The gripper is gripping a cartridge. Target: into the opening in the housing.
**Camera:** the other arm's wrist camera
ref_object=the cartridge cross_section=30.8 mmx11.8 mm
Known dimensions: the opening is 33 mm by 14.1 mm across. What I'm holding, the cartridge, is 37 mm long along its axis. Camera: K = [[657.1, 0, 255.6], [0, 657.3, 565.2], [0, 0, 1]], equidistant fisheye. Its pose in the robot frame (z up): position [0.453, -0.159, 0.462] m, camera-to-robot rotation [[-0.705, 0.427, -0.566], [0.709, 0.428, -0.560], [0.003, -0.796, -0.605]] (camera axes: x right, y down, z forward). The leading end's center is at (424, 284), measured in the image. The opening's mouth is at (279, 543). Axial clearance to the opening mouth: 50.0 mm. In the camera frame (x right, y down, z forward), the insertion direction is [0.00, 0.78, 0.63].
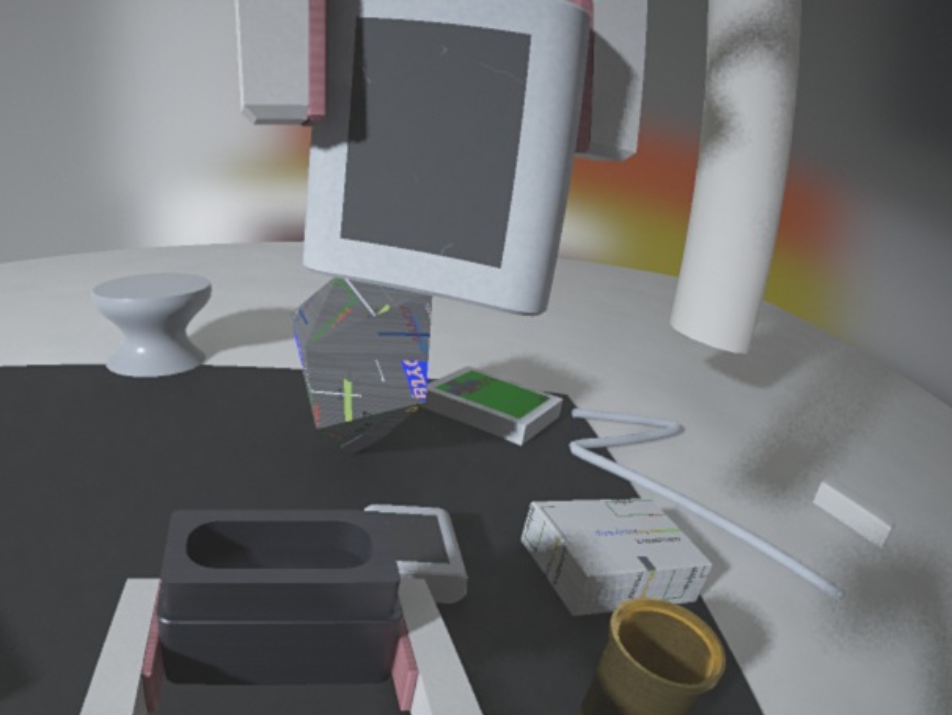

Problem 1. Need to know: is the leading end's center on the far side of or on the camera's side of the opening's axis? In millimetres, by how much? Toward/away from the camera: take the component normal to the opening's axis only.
10.8 mm to the camera's side
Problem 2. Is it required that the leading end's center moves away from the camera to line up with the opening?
yes
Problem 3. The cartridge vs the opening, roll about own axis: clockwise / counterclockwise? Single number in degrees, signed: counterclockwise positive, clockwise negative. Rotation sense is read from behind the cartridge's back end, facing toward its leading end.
-26
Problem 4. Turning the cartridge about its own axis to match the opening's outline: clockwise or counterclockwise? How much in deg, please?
26 degrees counterclockwise
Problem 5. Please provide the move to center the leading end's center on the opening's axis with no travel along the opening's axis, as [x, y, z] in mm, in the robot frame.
[2.2, -21.1, 0.3]
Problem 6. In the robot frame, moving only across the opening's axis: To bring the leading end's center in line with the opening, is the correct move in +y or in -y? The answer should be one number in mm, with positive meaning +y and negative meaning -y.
-21.1
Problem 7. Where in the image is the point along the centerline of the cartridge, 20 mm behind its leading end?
(442, 127)
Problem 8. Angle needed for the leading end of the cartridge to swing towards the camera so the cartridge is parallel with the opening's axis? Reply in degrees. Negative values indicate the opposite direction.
-1
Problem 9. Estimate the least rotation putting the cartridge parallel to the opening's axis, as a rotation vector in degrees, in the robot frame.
[1, 2, 0]
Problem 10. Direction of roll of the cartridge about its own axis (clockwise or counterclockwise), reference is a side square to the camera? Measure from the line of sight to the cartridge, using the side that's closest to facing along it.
clockwise
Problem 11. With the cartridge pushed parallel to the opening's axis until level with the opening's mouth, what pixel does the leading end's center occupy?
(383, 592)
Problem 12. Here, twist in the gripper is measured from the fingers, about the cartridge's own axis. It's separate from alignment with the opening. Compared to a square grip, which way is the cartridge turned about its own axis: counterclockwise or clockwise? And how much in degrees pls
29 degrees clockwise
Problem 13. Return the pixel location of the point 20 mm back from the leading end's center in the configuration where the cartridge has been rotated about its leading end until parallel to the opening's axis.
(437, 126)
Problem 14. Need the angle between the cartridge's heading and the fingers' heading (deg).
5
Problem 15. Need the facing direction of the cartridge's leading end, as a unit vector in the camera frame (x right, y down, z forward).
[-0.04, 0.79, 0.61]
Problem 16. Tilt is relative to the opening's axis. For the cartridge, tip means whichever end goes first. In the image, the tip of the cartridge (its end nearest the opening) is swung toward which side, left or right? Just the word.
left
